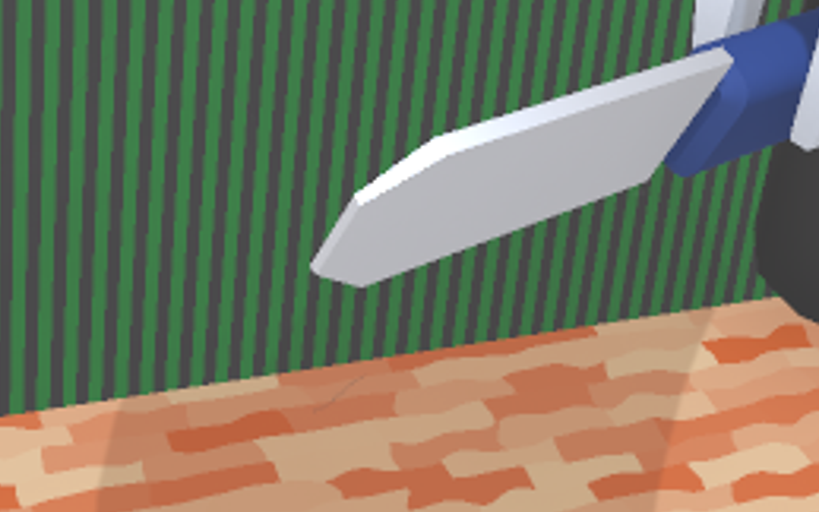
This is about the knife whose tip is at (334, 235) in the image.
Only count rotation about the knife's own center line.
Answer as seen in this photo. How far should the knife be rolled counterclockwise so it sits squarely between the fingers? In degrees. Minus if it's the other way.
19

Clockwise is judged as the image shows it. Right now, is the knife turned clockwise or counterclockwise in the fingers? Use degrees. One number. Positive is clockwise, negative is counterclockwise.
19
